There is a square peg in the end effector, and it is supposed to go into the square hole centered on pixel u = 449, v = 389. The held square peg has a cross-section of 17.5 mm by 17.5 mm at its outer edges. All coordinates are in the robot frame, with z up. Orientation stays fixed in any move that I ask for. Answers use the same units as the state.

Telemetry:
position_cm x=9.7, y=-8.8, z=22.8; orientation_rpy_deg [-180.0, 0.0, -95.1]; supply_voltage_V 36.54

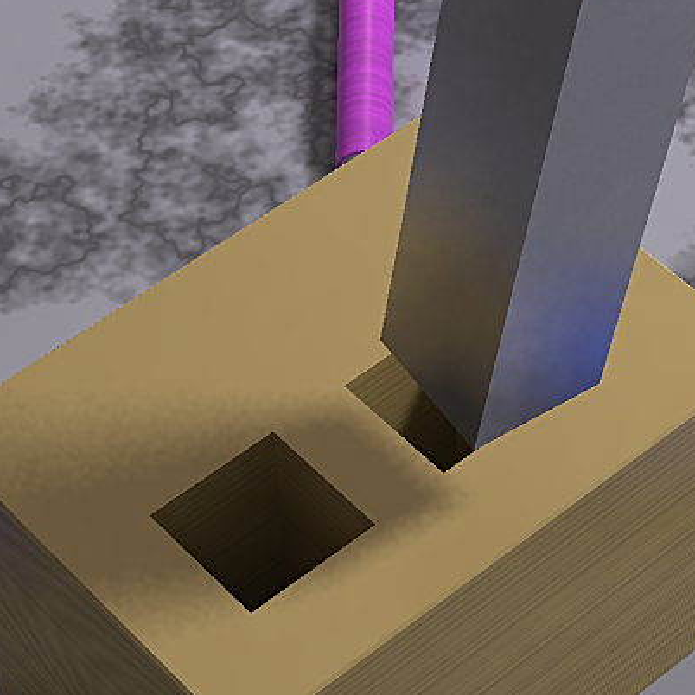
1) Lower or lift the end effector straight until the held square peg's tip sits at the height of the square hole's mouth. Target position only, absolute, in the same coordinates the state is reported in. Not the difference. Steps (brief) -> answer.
Now at x=9.7, y=-8.8, z=22.8
Move by x=0.0, y=0.0, z=-2.1
x: 9.7 + 0.0 = 9.7
y: -8.8 + 0.0 = -8.8
z: 22.8 - 2.1 = 20.7
Final answer: x=9.7, y=-8.8, z=20.7
